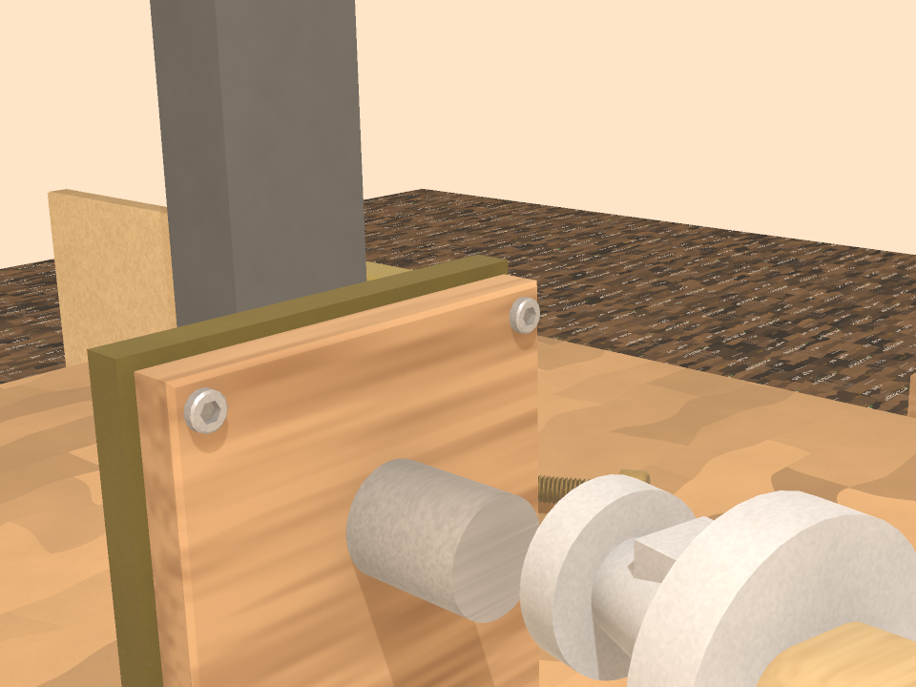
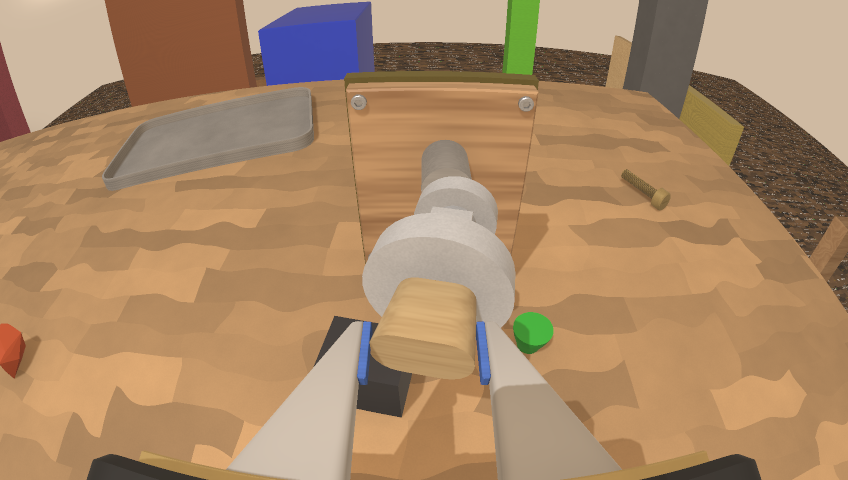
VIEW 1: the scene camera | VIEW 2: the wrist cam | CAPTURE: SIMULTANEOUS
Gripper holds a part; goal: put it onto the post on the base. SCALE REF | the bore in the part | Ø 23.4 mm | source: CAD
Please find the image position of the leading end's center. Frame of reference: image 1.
(596, 567)
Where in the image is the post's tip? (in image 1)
(497, 558)
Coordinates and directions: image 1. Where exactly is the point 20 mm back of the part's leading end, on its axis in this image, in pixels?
(685, 615)
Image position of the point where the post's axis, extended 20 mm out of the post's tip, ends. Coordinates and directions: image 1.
(593, 595)
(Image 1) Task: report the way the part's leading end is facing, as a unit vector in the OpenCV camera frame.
[-0.56, -0.21, 0.80]
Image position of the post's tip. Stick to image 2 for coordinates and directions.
(447, 190)
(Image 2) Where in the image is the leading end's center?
(457, 210)
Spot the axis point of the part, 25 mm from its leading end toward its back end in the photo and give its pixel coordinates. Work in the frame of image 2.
(447, 254)
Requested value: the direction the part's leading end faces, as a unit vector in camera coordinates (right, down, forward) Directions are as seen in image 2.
[0.21, -0.64, 0.74]
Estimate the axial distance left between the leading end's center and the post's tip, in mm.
18 mm
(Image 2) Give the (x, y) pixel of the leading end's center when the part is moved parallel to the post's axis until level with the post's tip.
(454, 184)
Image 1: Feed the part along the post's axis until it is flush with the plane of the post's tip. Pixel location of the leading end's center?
(510, 535)
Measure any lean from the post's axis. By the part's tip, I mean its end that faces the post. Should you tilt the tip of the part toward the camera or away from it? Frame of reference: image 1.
toward
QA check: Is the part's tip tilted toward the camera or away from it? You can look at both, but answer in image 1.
The tip is tilted 10° away from the camera.
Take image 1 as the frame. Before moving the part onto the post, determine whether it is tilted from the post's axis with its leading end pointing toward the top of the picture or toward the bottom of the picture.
up
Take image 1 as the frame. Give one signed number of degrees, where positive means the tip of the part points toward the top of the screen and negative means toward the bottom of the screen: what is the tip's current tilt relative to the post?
6
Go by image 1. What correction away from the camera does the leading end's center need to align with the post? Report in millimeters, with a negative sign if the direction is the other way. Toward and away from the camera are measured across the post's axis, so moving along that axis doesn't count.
-1
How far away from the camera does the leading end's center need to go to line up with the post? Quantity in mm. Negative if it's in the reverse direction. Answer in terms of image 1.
-1
